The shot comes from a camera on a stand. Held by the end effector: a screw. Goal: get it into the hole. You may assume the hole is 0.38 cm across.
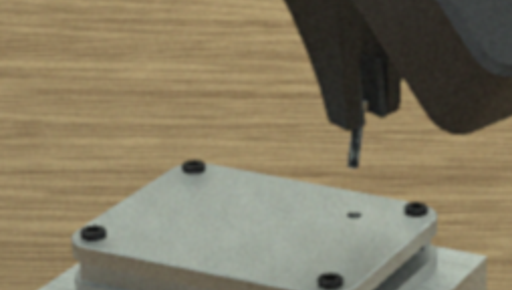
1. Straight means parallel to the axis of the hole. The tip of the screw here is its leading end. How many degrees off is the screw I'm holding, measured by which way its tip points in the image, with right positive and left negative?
-7.3°

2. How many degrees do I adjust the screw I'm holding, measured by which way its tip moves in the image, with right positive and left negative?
7.3°

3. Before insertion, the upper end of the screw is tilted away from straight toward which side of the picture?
Right

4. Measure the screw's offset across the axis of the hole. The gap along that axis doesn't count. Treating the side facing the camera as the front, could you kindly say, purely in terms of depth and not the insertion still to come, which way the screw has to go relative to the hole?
Toward the front

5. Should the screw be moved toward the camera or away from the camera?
toward the camera

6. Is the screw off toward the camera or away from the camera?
away from the camera
